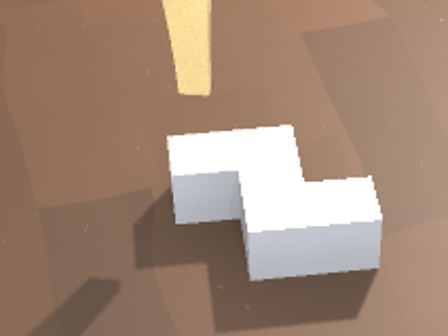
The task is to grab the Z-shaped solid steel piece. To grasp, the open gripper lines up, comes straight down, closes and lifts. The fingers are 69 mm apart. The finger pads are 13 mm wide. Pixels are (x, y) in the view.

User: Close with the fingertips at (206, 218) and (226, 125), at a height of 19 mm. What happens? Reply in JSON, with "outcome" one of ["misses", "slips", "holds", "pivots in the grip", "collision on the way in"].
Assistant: {"outcome": "pivots in the grip"}
